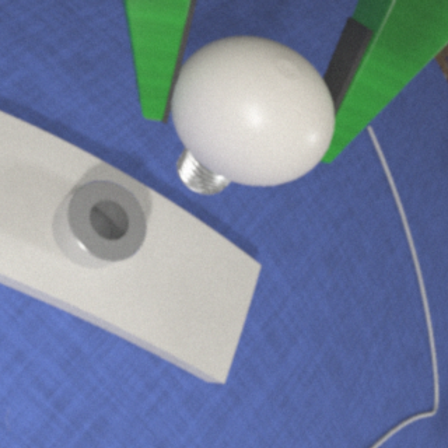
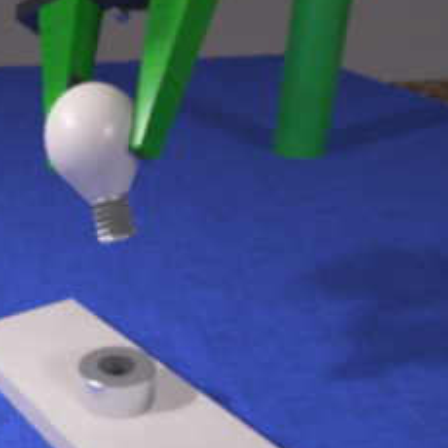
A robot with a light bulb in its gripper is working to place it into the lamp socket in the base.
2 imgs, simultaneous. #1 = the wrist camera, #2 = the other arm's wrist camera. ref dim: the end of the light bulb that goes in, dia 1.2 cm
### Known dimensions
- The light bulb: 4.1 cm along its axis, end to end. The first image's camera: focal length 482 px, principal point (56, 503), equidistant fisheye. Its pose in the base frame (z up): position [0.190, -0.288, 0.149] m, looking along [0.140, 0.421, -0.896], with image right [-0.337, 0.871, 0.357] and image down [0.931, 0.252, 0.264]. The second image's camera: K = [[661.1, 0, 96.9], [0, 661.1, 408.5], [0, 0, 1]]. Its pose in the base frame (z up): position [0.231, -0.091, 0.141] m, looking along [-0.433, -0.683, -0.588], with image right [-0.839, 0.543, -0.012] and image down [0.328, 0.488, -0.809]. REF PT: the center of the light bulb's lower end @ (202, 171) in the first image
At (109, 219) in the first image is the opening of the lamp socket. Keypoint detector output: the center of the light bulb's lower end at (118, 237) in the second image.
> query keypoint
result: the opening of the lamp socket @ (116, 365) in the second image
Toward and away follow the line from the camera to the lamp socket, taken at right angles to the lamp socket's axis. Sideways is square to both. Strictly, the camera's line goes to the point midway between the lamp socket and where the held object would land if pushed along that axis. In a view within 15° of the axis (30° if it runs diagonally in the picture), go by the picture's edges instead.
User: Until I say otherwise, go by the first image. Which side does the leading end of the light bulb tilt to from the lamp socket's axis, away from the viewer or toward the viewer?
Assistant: away

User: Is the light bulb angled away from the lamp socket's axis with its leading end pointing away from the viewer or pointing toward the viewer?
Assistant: away

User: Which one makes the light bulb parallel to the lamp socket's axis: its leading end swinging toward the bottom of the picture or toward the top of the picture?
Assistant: up

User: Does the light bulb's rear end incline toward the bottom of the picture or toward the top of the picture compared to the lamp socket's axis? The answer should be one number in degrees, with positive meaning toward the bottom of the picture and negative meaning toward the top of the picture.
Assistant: -13
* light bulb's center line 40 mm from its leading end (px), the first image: (283, 74)
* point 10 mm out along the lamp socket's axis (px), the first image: (126, 210)
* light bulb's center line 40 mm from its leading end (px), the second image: (83, 90)
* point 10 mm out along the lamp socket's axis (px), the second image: (116, 338)
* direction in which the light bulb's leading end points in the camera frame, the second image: [0.25, 0.90, 0.37]
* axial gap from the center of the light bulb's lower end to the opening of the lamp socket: 43.9 mm
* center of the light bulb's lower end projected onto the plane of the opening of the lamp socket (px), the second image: (117, 364)
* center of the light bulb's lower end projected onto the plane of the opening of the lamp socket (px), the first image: (109, 218)
